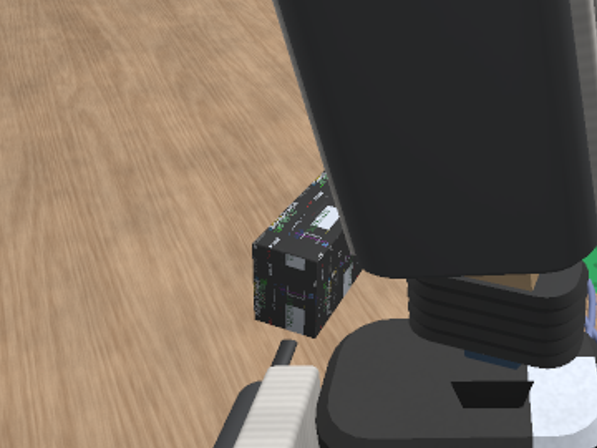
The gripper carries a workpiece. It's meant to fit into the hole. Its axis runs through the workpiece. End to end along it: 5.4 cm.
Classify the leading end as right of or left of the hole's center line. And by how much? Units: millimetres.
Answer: 0.3 mm right
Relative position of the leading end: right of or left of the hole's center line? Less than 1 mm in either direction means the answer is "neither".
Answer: neither
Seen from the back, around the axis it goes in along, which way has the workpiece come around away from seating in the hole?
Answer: Clockwise
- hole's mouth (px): (492, 395)
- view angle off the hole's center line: 41°
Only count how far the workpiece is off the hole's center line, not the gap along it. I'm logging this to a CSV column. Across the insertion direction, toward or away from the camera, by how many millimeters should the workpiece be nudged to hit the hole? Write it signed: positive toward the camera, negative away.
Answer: 1.4
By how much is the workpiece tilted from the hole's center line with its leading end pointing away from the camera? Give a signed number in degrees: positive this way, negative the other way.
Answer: 0
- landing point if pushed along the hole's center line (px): (494, 386)
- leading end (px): (495, 352)
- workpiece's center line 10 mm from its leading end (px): (495, 291)
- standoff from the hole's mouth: 5.9 mm
